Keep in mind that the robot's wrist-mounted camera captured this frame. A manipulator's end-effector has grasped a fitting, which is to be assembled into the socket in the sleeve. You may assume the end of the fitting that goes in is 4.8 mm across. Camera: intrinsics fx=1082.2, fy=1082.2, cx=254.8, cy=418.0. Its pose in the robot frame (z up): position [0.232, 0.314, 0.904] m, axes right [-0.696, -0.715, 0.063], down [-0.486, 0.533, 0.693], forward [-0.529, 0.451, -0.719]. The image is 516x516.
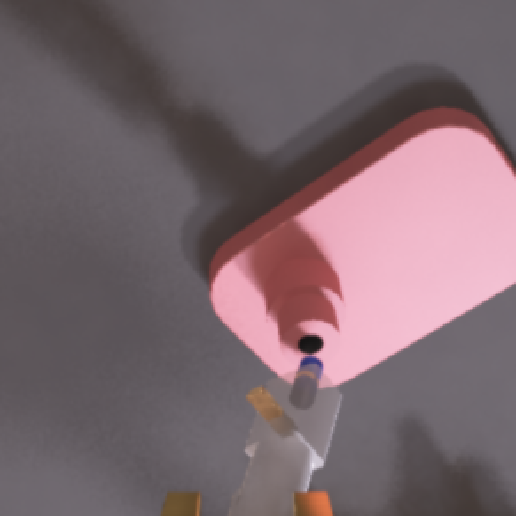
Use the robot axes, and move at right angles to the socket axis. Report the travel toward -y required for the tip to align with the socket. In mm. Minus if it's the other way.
+1.9
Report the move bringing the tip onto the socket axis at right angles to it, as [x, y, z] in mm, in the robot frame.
[2.1, -1.9, 0.0]
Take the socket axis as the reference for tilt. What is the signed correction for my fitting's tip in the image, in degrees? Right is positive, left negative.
-17°
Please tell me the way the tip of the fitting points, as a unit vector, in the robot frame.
[-0.20, -0.21, -0.96]
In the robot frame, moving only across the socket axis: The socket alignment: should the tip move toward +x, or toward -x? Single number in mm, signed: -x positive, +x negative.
-2.1
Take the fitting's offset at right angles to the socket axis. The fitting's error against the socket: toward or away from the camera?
Away
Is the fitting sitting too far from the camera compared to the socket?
Yes
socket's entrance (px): (310, 344)
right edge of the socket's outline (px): (324, 342)
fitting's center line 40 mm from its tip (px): (266, 513)
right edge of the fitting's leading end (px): (323, 365)
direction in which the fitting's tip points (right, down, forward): [0.23, -0.68, 0.70]
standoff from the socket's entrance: 2.9 mm
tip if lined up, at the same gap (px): (312, 353)
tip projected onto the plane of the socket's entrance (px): (310, 355)
